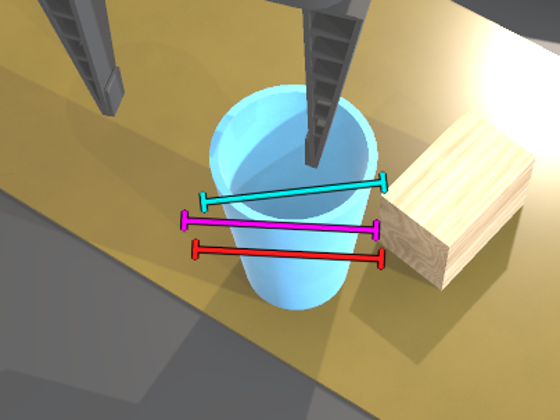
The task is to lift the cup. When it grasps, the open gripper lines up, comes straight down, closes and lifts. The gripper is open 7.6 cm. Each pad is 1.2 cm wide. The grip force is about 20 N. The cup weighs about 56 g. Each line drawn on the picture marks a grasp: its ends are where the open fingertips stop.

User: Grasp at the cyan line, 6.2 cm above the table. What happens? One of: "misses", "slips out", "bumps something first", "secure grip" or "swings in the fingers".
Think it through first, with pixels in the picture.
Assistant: Open fingertips: [203, 202] and [383, 182]
Way in: clear.
The fingers overlap it by 3.3 cm from their tips.
Width at the pads: 6.3 cm
Once gripped, the pads press on it about 5° from head-on.
Weight: about 56 g
Center of mass: [295, 214], 0.2 cm horizontally from the middle of where it's gripped
The pads can hold that.
Answer: secure grip
